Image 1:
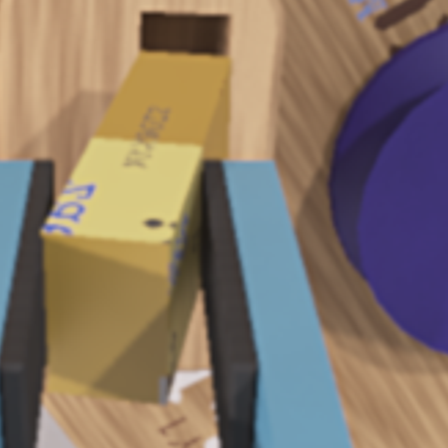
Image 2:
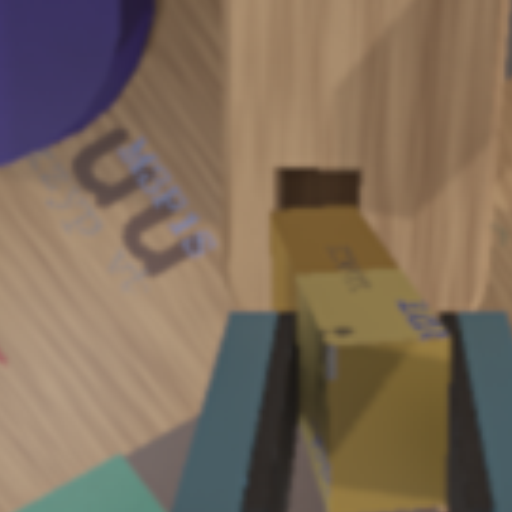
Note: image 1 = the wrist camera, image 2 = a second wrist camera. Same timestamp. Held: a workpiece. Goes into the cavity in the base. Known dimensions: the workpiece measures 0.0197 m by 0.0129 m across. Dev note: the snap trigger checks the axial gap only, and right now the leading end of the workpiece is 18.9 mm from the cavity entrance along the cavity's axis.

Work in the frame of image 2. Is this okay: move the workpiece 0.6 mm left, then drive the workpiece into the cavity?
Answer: No. Swing the workpiece's tail end 11 degrees left and 4 degrees farther from the camera, pivoting on its leading end. Roll it 2 degrees clockwise, as seen from its tail end. Then make that move, and push it straight in.
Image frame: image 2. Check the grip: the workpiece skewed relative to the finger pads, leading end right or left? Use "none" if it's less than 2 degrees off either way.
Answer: left
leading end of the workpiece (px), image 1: [184, 120]
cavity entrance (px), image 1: [182, 78]
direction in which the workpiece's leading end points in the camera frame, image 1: [0.19, -0.35, 0.92]
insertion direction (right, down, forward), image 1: [0.00, -0.32, 0.95]
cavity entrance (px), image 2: [315, 229]
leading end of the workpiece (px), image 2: [314, 272]
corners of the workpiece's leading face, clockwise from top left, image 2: [268, 210], [356, 205], [357, 330], [272, 337]
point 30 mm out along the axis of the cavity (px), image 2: [306, 298]
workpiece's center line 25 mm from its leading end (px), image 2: [343, 332]
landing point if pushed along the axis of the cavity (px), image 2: [319, 231]
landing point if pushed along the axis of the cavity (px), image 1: [179, 76]
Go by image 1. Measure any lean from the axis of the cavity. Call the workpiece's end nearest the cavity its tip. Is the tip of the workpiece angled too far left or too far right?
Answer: Too far right
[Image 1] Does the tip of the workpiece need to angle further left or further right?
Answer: Further left
